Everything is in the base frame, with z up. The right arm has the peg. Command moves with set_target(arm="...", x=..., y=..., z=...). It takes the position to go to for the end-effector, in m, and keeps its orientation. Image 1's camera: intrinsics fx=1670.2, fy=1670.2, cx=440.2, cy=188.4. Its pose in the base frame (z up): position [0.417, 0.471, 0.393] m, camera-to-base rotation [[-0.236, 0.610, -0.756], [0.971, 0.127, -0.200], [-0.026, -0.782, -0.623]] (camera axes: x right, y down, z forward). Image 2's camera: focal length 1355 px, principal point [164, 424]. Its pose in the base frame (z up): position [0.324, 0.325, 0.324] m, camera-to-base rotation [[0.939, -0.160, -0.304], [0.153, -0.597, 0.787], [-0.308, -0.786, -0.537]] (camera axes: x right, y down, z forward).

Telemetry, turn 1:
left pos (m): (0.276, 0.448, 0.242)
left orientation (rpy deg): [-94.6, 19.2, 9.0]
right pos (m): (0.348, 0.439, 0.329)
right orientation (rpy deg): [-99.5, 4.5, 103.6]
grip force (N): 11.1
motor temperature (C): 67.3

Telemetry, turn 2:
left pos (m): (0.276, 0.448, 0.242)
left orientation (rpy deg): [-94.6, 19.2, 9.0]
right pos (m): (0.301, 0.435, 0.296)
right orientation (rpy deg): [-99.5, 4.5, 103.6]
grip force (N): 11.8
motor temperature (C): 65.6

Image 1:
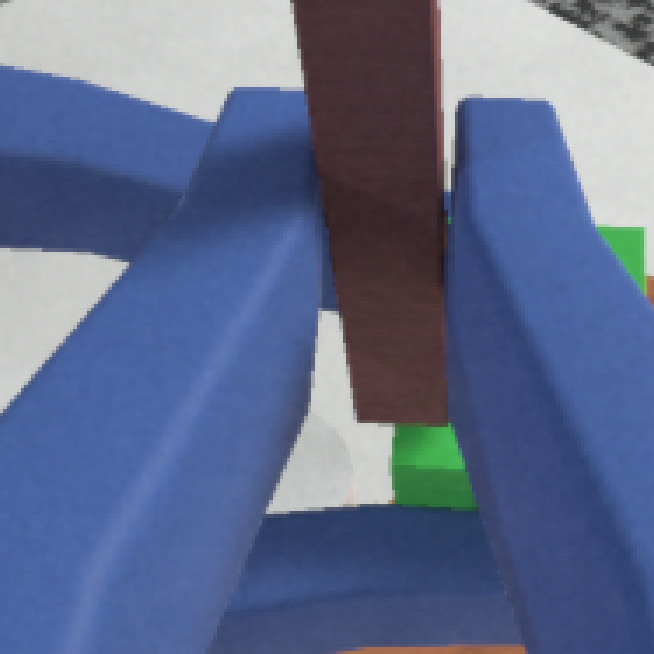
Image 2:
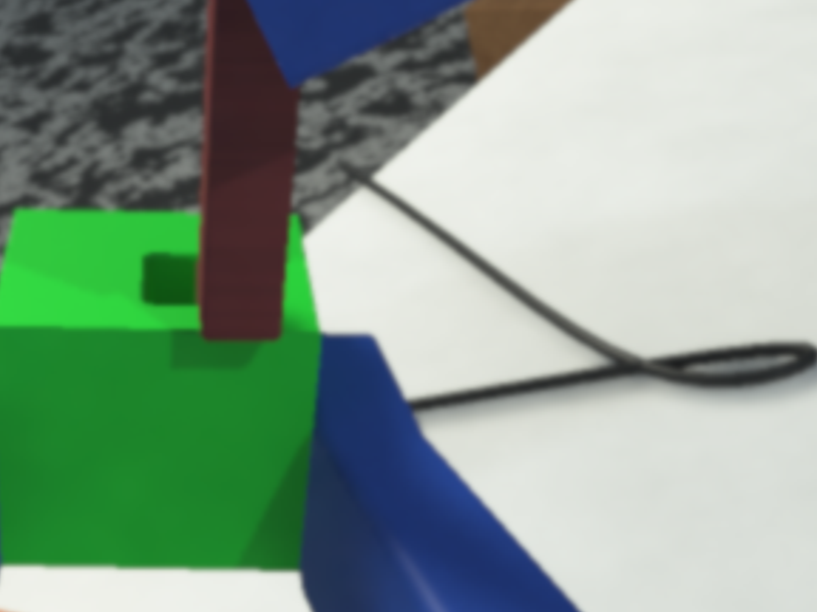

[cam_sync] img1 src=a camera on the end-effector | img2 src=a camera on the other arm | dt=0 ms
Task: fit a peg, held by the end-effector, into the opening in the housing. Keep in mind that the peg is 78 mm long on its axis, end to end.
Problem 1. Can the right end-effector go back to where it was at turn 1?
set_target(arm="right", x=0.348, y=0.439, z=0.329)
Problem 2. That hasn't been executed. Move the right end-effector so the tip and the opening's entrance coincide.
set_target(arm="right", x=0.295, y=0.444, z=0.296)
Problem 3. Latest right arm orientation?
[-99.5, 4.5, 103.6]
